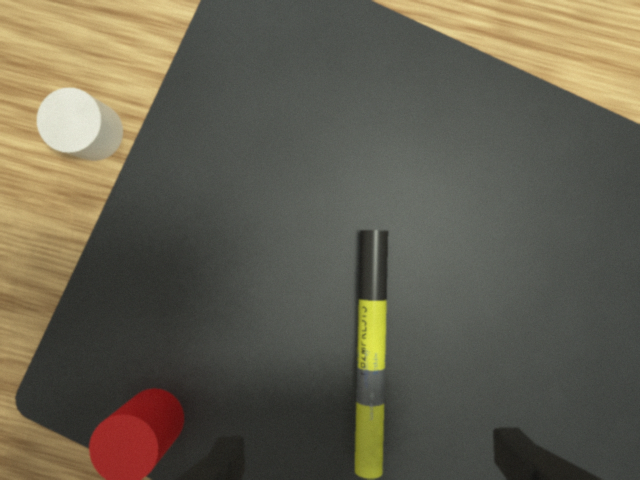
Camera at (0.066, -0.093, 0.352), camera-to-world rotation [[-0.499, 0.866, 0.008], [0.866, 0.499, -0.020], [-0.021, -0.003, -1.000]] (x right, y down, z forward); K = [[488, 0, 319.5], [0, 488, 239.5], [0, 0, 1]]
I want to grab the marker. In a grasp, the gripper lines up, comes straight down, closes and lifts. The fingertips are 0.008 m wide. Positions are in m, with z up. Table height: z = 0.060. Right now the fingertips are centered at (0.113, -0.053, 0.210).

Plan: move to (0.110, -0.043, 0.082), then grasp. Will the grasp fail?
Yes

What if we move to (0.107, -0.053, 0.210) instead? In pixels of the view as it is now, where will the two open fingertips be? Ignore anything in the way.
(256, 437) and (505, 430)
